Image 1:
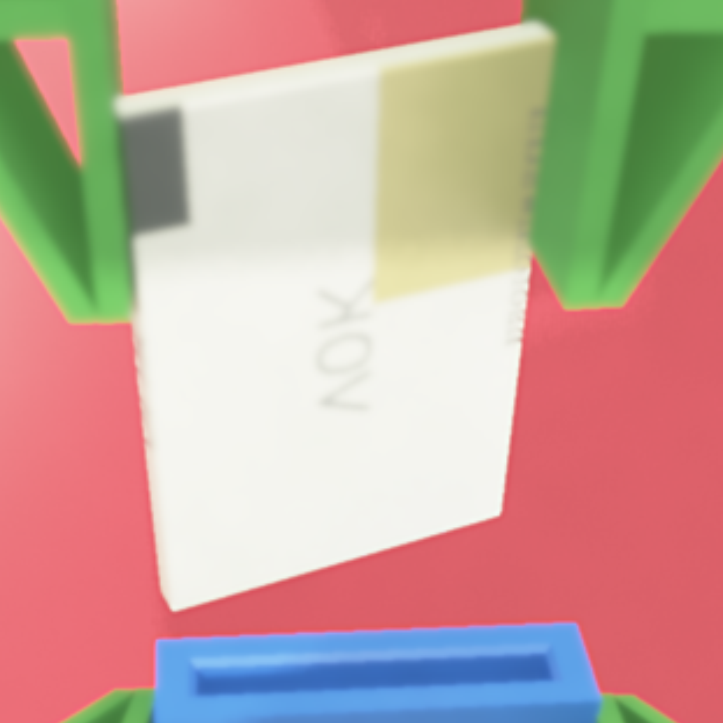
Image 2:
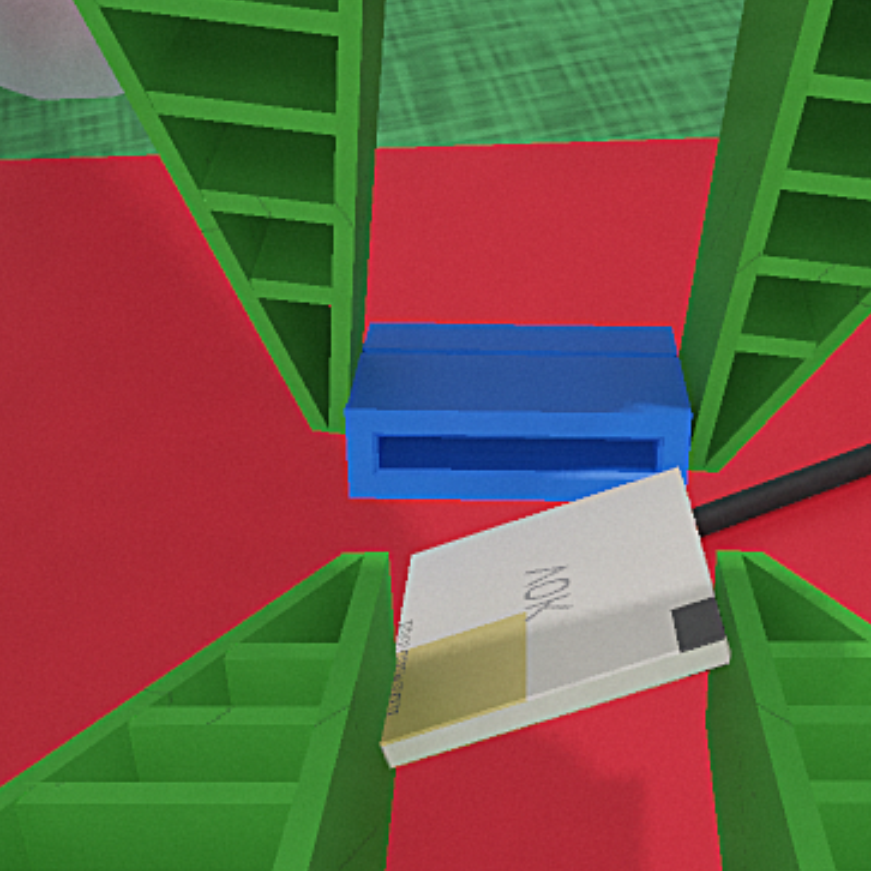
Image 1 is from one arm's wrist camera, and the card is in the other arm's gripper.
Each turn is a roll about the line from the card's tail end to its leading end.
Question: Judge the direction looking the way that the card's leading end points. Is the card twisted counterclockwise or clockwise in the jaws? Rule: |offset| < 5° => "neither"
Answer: Counterclockwise

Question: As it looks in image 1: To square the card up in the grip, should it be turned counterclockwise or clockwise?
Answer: Clockwise

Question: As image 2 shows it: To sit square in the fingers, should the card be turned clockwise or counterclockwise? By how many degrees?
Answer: Clockwise, 19°
